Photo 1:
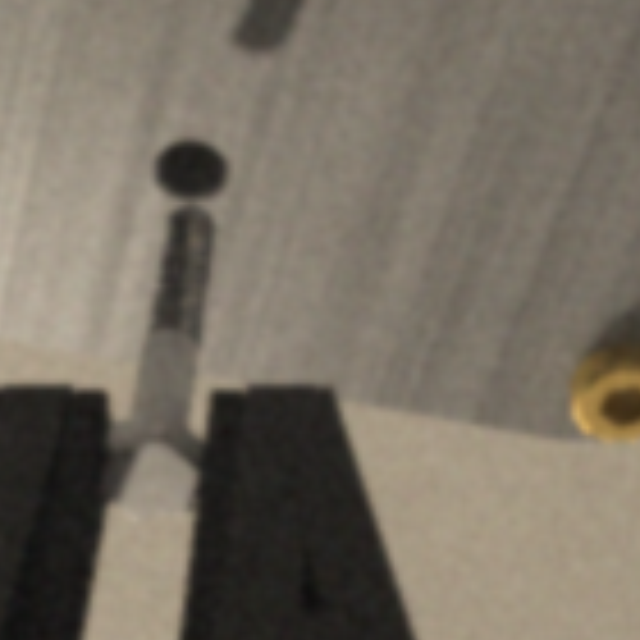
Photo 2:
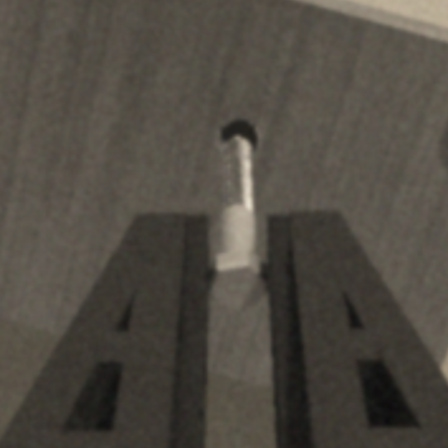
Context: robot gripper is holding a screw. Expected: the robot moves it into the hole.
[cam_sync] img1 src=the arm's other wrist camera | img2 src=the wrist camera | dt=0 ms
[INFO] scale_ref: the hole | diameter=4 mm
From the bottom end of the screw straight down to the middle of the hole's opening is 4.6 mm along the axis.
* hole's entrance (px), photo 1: (191,170)
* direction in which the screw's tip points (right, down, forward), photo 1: [0.00, -0.52, 0.85]
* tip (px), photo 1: (190,225)
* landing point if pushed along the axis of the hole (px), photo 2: (238,134)
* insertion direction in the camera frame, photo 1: [-0.04, -0.62, 0.78]
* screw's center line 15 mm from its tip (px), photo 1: (166,376)
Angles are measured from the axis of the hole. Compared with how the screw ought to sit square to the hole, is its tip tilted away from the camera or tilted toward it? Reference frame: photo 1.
Away from the camera
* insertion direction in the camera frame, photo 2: [0.05, -0.47, 0.88]
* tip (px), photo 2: (237,150)
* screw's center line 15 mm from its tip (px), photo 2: (238,231)
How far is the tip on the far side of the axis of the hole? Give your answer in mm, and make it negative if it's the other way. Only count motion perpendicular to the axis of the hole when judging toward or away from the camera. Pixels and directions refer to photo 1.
0.5
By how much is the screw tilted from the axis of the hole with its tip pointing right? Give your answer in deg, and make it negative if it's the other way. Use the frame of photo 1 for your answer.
3
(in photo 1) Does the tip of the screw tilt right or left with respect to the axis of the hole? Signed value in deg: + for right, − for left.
3
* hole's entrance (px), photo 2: (239,139)
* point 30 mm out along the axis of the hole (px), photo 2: (224,273)
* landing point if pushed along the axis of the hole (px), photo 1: (192,178)
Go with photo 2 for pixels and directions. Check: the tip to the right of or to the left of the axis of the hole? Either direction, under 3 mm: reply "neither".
neither
